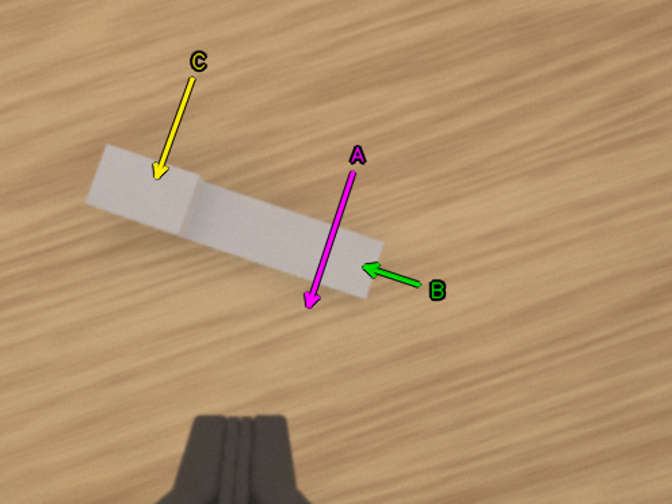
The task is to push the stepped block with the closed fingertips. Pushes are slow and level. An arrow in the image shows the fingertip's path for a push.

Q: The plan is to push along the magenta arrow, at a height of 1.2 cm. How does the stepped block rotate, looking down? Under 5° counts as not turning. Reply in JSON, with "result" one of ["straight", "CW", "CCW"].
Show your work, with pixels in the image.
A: The push goes from [352, 173] to [308, 305].
In the image, it goes mostly down.
The center of mass is at [215, 217].
The push's line passes right of the center of mass.
Pushing down, right of the center of mass, turns it clockwise.
Answer: {"result": "CW"}
